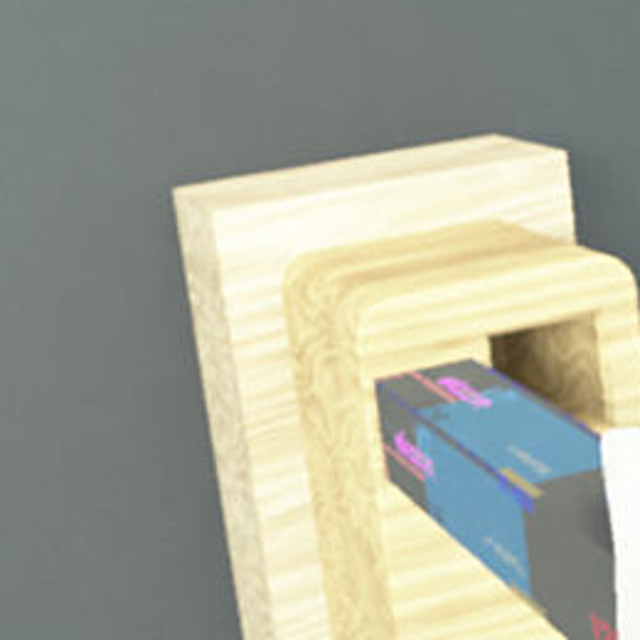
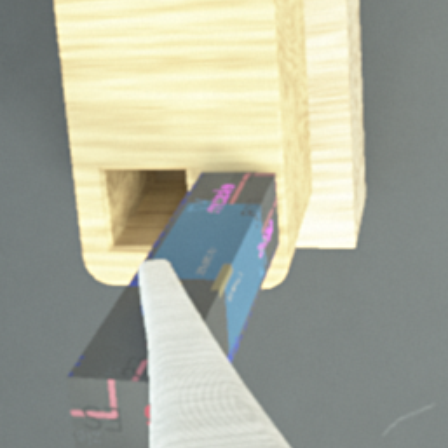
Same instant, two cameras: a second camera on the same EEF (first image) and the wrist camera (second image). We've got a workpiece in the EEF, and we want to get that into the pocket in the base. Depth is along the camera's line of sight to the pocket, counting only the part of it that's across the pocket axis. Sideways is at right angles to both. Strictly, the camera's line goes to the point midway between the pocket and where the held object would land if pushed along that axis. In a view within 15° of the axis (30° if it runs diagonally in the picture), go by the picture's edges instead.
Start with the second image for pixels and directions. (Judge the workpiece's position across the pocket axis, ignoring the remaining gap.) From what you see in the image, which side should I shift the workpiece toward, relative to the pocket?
The left
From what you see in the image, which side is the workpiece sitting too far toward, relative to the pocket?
The right
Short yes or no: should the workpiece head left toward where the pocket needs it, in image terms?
Yes
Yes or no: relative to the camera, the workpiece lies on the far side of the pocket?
No
